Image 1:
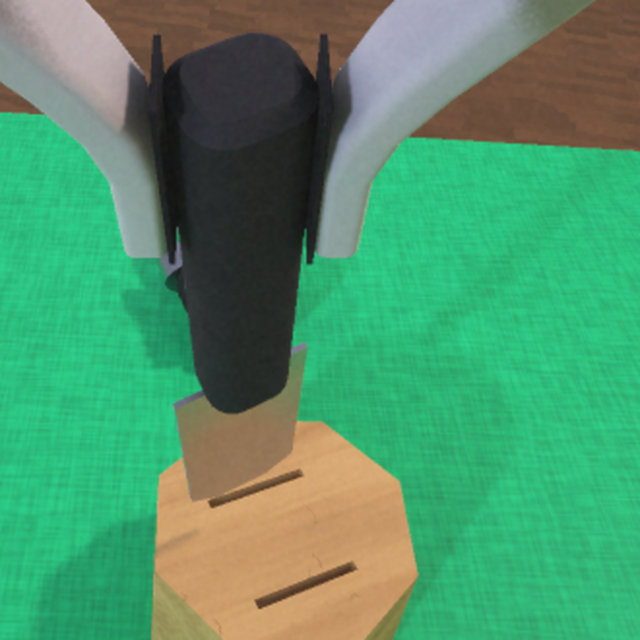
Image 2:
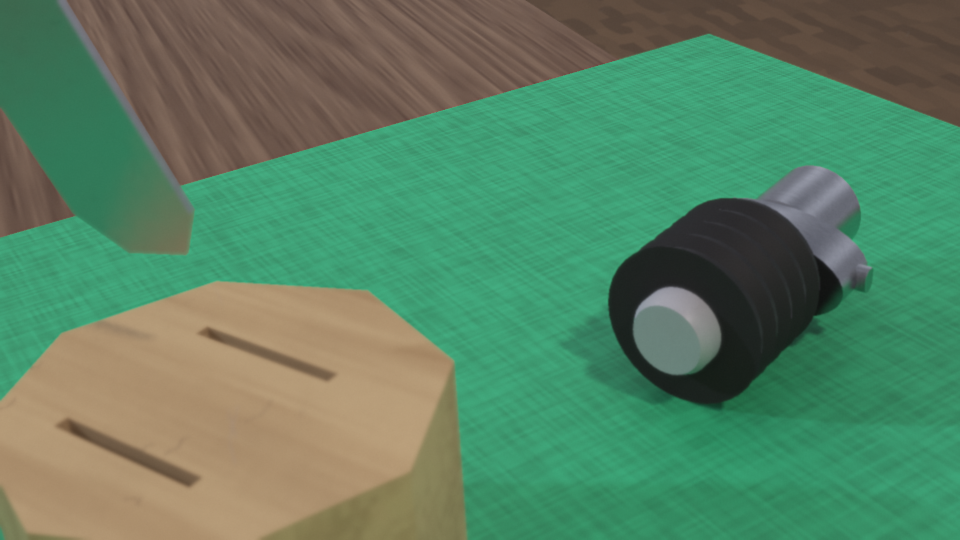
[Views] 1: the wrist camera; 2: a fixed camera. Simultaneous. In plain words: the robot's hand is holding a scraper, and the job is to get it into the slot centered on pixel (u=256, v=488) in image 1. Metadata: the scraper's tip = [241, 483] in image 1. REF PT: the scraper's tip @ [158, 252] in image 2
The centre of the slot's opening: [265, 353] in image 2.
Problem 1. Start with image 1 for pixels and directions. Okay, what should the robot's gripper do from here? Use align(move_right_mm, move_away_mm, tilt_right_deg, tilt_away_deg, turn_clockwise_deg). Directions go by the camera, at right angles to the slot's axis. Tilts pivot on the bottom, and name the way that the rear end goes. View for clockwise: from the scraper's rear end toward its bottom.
align(4.1, 13.1, 2, 19, 3)
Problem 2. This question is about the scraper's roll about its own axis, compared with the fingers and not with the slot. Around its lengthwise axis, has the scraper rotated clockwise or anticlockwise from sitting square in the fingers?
anticlockwise
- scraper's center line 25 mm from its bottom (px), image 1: [241, 453]
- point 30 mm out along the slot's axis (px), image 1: [268, 419]
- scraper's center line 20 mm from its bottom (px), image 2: [88, 146]
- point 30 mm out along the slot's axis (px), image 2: [238, 184]
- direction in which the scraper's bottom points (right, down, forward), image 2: [0.37, 0.76, 0.54]
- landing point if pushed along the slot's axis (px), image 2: [179, 361]
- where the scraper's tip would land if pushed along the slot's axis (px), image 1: [235, 527]
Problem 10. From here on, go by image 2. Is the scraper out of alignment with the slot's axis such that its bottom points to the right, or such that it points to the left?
right
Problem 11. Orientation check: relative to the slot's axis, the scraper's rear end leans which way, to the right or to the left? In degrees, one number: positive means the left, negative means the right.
19
